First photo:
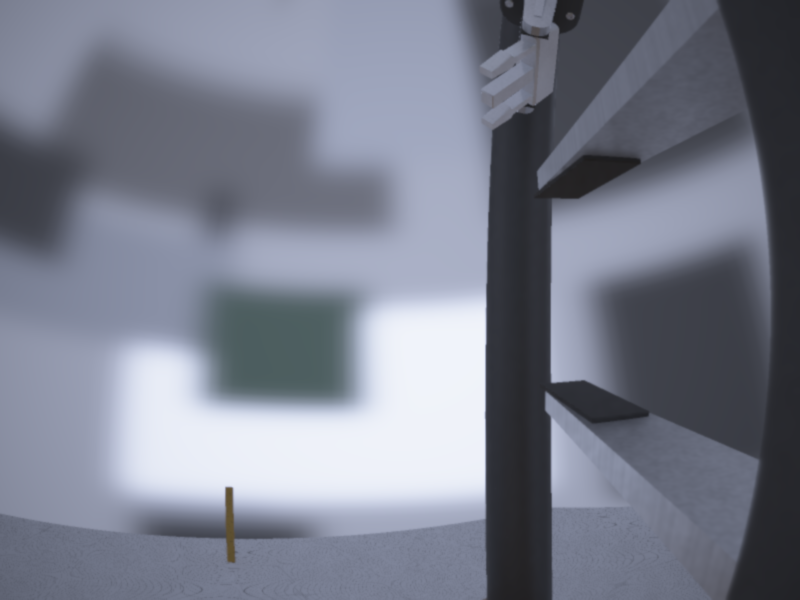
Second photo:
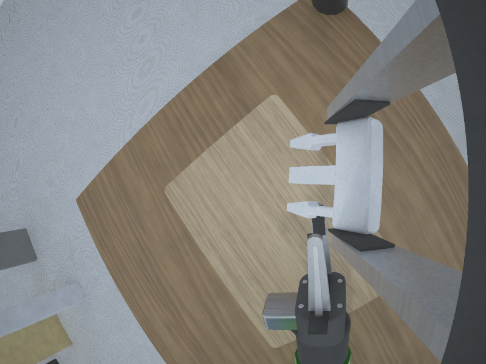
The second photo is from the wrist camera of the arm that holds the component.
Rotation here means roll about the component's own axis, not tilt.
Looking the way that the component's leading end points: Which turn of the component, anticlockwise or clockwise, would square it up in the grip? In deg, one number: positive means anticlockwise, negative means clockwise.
5.1

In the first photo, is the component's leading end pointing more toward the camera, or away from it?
Toward
